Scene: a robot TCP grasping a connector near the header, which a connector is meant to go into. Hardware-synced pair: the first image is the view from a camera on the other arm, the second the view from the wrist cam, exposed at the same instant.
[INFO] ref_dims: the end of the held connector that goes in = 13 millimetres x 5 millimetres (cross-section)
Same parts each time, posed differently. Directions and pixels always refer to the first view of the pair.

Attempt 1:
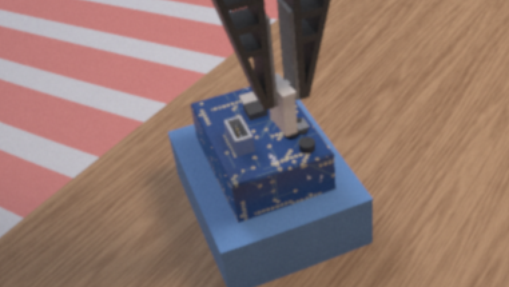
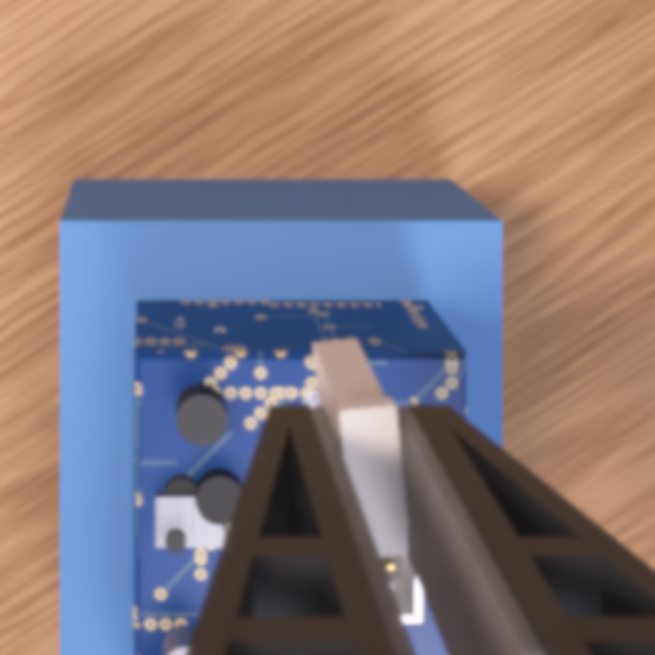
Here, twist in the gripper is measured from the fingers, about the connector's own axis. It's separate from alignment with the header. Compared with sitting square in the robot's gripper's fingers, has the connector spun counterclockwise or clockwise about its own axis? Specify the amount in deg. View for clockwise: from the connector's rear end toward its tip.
counterclockwise, 5.7°
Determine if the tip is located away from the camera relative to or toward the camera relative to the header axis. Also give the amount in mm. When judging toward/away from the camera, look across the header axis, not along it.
toward, 27.6 mm
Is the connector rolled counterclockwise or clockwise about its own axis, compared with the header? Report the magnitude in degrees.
counterclockwise, 5.7°
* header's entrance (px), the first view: (238, 128)
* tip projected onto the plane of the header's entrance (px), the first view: (287, 164)

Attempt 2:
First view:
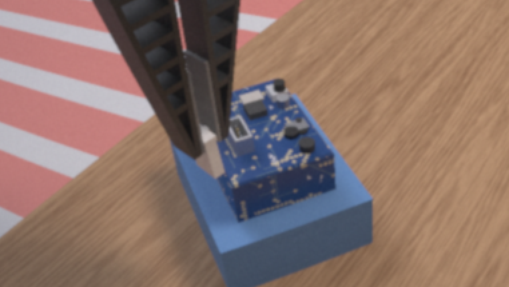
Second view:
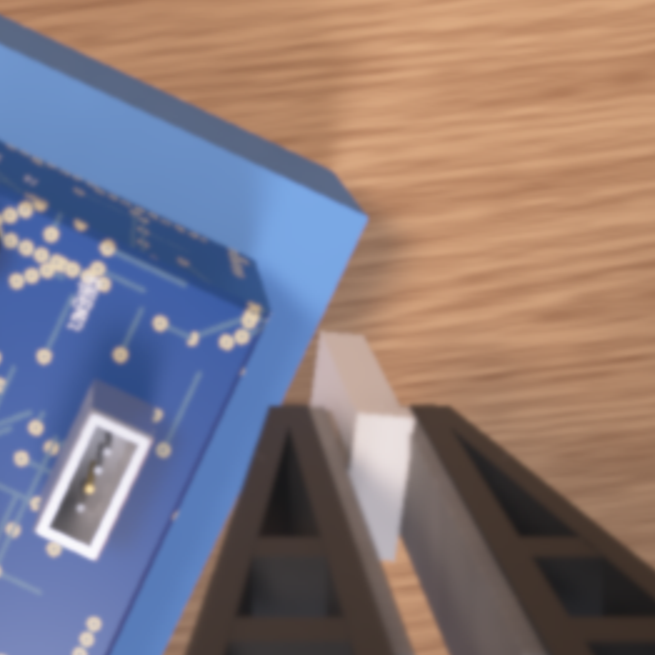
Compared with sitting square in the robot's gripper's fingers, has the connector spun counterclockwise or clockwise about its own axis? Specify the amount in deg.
clockwise, 6.5°
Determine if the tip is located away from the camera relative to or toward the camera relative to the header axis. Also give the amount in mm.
toward, 27.5 mm
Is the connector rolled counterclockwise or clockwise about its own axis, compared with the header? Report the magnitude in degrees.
counterclockwise, 18.7°
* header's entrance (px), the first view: (238, 128)
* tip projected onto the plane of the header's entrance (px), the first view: (212, 175)

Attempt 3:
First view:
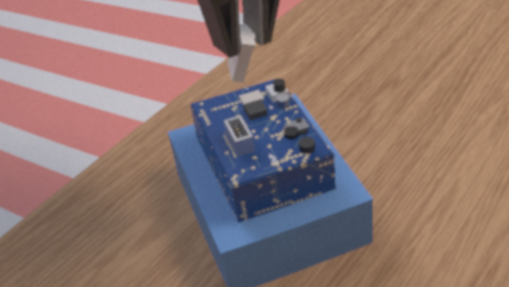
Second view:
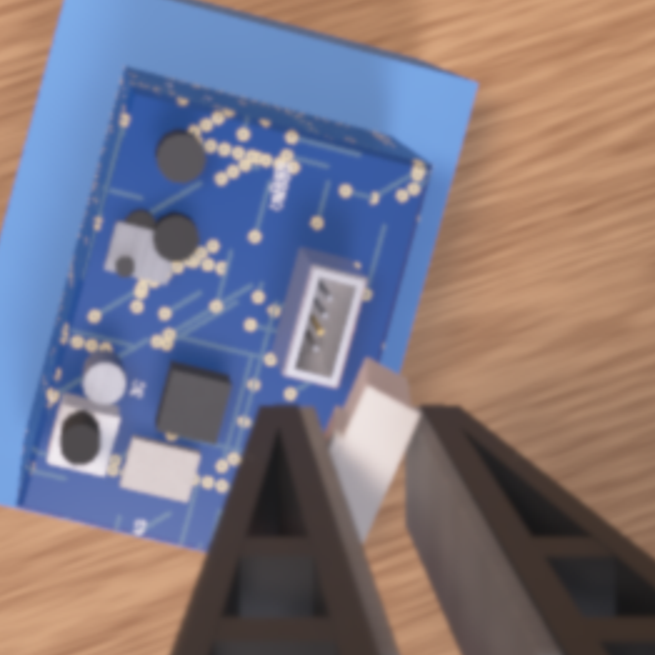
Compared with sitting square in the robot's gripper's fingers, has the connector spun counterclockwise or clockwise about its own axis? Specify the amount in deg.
clockwise, 26.1°
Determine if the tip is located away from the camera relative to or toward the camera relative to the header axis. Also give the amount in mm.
away, 0.6 mm
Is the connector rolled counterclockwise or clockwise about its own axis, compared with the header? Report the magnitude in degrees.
clockwise, 10.1°
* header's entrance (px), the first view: (238, 128)
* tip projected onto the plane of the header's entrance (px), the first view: (242, 126)

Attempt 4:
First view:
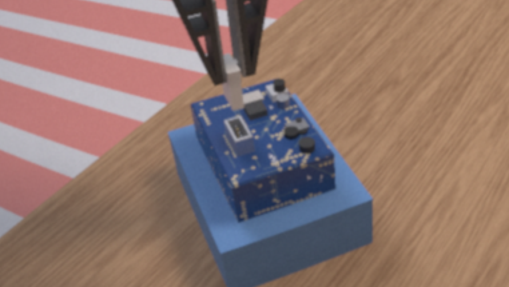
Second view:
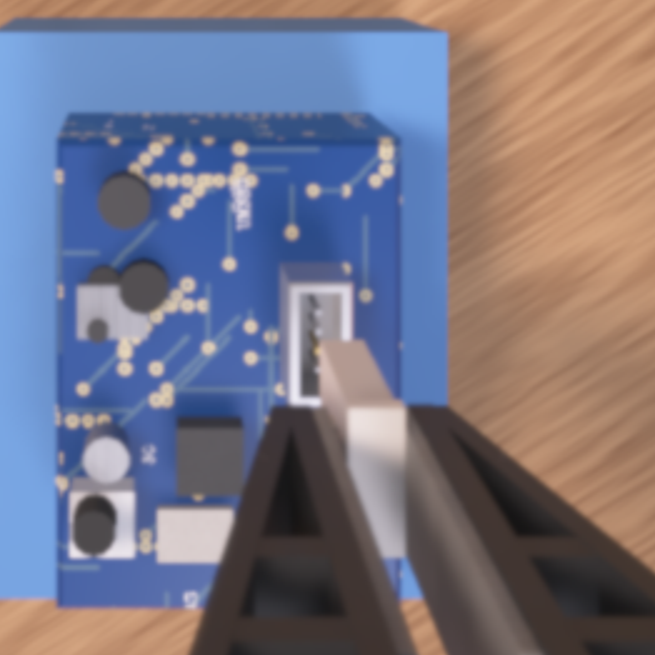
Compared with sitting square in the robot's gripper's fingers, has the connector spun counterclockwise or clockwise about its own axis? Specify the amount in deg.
0.0°
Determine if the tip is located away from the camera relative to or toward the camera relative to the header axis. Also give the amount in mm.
0.0 mm
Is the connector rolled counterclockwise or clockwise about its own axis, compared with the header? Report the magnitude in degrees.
0.0°
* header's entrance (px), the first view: (238, 128)
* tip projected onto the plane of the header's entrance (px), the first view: (238, 128)

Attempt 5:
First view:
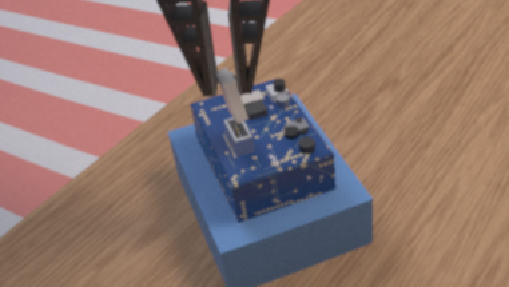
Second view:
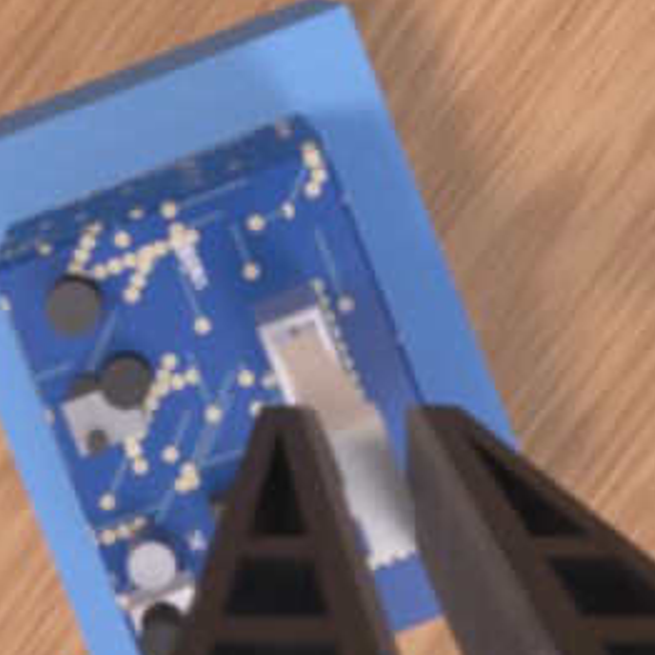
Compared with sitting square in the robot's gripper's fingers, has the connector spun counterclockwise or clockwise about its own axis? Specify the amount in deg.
counterclockwise, 21.3°
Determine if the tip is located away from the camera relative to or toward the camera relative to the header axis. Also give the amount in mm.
toward, 3.4 mm
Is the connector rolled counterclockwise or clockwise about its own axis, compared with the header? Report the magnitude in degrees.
counterclockwise, 0.6°
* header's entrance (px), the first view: (238, 128)
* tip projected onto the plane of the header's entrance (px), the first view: (241, 132)
